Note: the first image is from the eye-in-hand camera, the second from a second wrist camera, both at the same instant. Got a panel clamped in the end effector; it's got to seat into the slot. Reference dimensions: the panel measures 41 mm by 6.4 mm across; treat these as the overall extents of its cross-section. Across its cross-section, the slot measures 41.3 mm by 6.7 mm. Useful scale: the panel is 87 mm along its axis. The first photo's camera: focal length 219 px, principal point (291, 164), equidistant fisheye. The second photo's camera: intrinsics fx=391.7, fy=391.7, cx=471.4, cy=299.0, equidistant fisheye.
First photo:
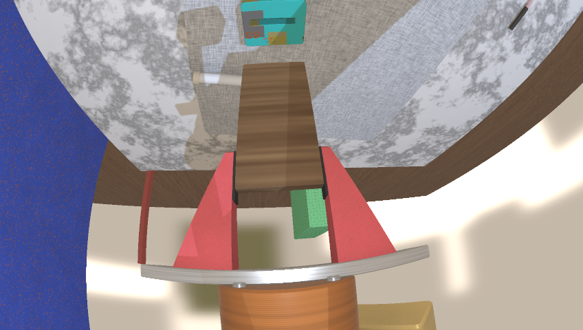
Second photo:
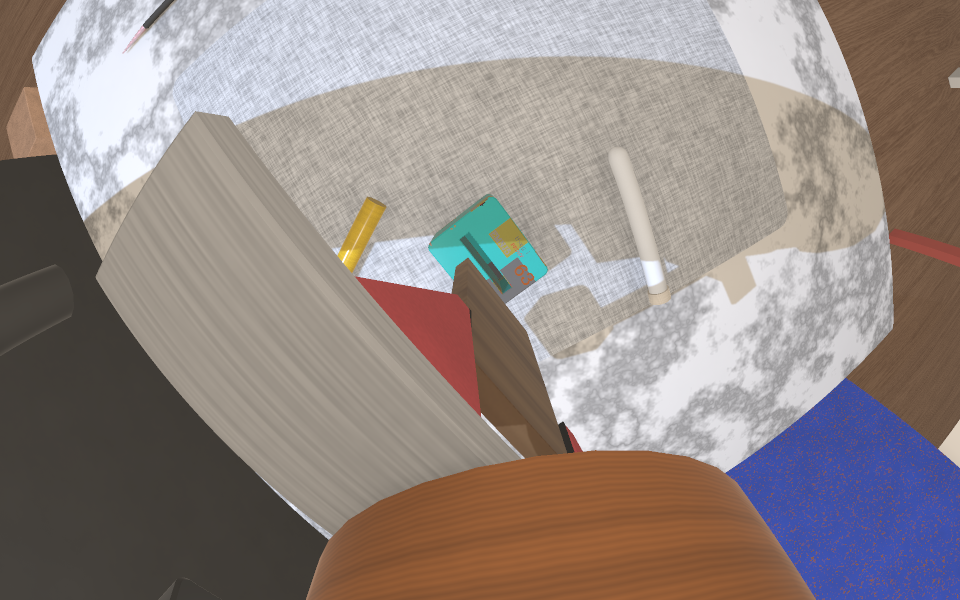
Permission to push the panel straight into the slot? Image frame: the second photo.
Yes. It's lined up and straight, so slide it straight in.
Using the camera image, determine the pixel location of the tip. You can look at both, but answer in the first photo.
(273, 66)
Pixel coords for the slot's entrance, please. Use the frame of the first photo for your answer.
(272, 21)
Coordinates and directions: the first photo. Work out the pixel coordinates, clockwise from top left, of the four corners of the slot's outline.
(249, 19), (295, 17), (295, 24), (249, 26)
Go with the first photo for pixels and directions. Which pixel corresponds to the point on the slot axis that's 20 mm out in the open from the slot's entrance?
(272, 31)
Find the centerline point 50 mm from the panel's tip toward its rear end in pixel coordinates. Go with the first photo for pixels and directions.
(276, 124)
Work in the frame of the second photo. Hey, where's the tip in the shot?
(492, 300)
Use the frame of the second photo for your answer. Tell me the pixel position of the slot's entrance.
(486, 263)
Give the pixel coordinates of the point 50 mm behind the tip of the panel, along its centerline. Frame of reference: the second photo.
(501, 352)
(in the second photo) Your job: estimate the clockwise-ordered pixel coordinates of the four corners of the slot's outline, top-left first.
(459, 239), (468, 232), (511, 287), (502, 294)
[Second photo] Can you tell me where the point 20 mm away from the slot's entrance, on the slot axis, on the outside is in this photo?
(487, 272)
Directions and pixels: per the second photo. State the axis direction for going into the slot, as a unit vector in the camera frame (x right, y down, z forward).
[0.00, -0.31, 0.95]
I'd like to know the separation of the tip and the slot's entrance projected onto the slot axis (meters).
0.0675 m
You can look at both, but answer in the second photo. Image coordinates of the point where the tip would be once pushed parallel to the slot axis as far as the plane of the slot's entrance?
(486, 263)
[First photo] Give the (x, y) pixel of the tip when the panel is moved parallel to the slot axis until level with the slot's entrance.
(272, 21)
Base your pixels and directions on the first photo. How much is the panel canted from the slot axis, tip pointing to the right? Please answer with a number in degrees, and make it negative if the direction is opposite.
0
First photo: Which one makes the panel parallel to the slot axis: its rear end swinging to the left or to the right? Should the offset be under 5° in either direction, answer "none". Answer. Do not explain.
none
